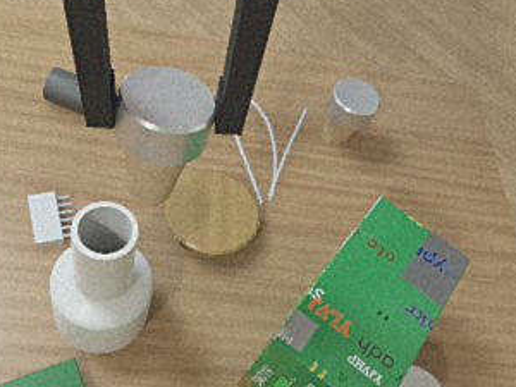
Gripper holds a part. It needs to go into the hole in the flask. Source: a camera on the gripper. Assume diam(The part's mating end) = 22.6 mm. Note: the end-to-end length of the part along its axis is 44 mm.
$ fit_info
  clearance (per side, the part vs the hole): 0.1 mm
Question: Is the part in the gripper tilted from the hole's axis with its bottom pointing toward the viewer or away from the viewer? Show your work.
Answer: If it were straight, the part would be seen about 33° from end-on
It's seen about 42° from end-on
Its top leans 42 - 33 = 9° away from the viewer, so its bottom points toward the viewer
Answer: toward
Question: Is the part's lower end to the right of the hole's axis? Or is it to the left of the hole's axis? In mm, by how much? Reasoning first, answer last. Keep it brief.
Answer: Bottom at (148, 187), hole at (105, 229)
Gap along the axis ≈ 33.4 mm
Pushed straight in, it lands at (141, 230)
Its miss has a component of 36.6 px to the right
Scale that way ≈ 2.42 px/mm
Offset = 36.6 / 2.42 = 15.1 mm
Answer: right, 15.1 mm
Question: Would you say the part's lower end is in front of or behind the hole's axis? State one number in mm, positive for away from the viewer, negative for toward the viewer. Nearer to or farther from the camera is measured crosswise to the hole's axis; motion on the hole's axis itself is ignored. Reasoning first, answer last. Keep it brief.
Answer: Bottom at (148, 187), hole at (105, 229)
Gap along the axis ≈ 33.4 mm
Pushed straight in, it lands at (141, 230)
Its miss has a component of 2.4 px away from the viewer
Scale that way ≈ 2.1 px/mm
Offset = 2.4 / 2.1 = 1.1 mm
Answer: +1.1
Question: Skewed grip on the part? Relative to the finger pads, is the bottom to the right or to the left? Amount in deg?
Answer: left, 7°
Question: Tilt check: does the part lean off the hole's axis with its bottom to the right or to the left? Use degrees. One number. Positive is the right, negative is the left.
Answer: -3
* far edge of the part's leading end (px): (150, 171)
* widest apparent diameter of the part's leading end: 46 px
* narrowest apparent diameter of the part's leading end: 34 px
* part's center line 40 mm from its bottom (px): (166, 106)
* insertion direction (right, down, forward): [-0.17, 0.52, 0.83]
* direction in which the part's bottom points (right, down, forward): [-0.22, 0.63, 0.74]
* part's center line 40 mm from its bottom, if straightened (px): (160, 118)
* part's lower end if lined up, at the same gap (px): (107, 185)
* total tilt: 9°
